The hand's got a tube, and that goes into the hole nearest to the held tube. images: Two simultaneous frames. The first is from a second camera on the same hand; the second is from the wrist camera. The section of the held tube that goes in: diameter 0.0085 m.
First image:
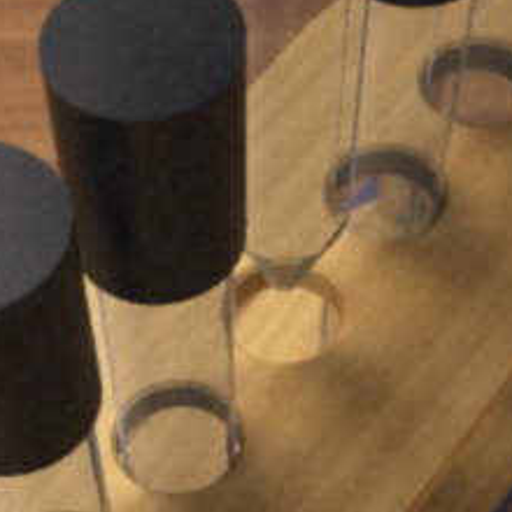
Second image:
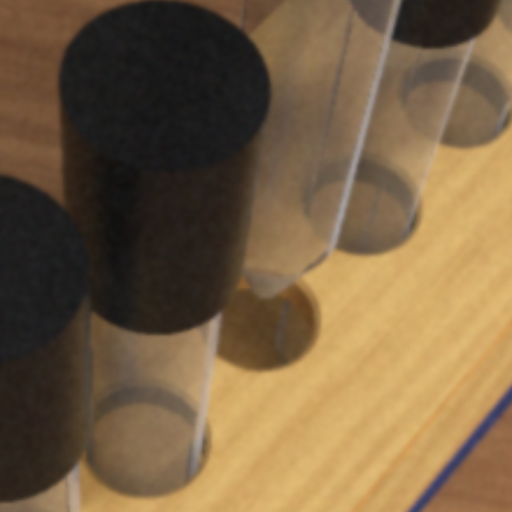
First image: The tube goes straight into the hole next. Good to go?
Yes. It's lined up and straight, so slide it straight in.
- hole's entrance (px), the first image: (285,309)
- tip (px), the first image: (284,279)
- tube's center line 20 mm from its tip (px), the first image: (291,71)
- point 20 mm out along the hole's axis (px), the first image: (292,115)
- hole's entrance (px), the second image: (257,315)
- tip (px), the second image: (265,286)
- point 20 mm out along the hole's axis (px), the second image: (290,141)
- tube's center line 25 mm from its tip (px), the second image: (313,37)
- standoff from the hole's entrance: 3.8 mm
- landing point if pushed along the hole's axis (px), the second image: (259,313)
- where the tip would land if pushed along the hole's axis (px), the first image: (282,311)
